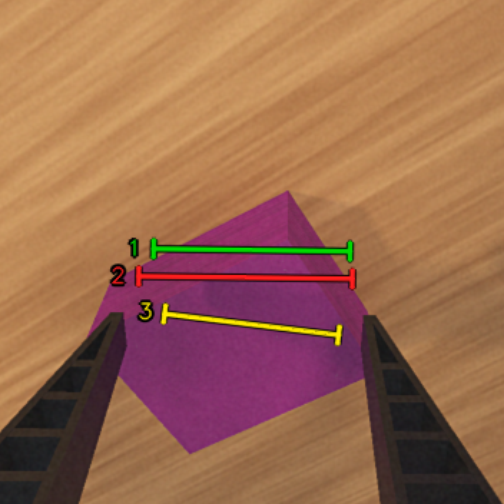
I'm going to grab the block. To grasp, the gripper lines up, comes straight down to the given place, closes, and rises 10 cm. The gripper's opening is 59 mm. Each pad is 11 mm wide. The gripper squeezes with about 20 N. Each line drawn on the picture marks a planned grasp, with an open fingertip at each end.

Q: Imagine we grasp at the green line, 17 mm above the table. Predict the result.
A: It slips out as the fingers close.
